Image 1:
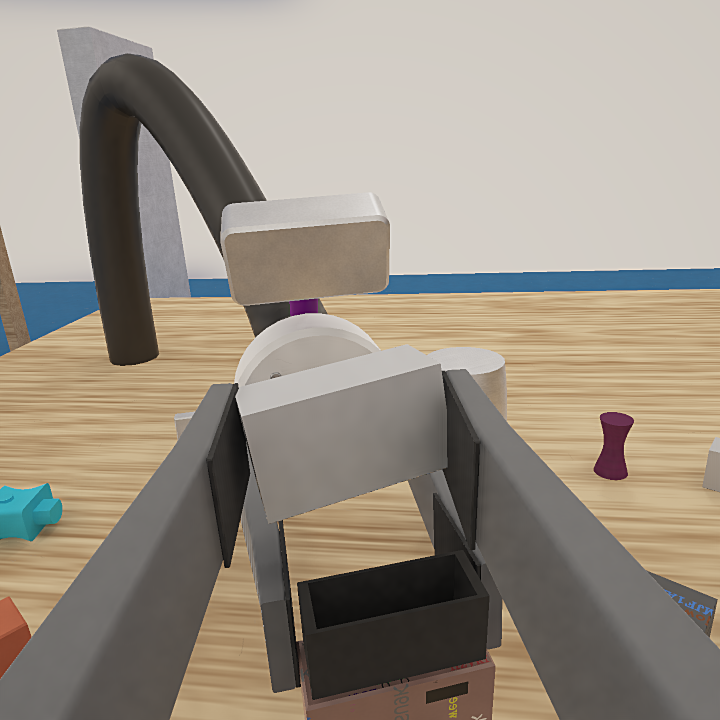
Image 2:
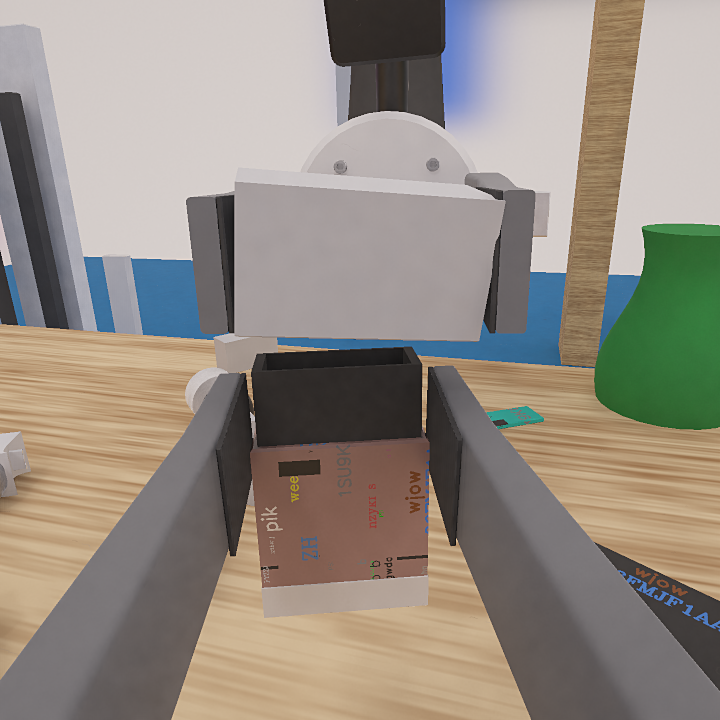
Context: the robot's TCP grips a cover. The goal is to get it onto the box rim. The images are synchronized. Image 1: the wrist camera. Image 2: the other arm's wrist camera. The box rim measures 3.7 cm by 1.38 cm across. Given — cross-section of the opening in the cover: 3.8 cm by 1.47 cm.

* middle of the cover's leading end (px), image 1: [352, 475]
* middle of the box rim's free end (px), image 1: [390, 588]
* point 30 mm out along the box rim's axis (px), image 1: [387, 464]
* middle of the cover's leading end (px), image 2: [353, 320]
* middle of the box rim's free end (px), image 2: [336, 358]
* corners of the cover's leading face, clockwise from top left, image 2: [237, 300], [446, 307], [478, 342], [234, 337]
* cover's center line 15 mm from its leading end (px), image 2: [360, 239]
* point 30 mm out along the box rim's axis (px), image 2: [331, 223]
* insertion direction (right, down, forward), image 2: [0.02, 0.95, 0.31]
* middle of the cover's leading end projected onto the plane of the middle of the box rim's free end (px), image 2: [355, 391]
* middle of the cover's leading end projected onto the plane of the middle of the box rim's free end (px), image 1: [355, 525]

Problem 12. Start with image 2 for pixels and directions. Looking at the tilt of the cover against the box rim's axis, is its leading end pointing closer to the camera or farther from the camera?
farther

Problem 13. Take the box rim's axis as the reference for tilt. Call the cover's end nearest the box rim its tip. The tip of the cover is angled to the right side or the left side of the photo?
It is angled to the left side.

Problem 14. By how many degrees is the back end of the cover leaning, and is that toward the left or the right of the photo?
6°, toward the right.

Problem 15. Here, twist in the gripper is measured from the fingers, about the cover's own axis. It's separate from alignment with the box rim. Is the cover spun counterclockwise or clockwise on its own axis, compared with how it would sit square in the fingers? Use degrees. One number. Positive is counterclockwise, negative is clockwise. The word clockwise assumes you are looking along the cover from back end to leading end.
14

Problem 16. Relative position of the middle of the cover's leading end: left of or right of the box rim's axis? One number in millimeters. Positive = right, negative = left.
4

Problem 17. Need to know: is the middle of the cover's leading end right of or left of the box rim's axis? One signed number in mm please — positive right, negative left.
4

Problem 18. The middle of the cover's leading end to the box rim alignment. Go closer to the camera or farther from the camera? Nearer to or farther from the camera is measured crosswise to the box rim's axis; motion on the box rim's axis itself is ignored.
farther

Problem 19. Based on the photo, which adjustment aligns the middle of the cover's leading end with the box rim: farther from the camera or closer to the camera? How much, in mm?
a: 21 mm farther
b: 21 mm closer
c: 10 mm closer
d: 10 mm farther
a

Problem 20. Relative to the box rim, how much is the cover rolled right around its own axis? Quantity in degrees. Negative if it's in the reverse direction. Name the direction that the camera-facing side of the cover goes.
5

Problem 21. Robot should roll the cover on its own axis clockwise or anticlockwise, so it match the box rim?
clockwise

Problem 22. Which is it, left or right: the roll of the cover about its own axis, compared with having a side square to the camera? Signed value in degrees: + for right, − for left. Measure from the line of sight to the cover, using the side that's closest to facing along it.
11

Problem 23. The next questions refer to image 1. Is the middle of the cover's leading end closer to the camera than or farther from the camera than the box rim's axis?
farther

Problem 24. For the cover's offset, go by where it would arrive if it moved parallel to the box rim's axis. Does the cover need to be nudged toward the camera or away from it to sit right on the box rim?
Toward it
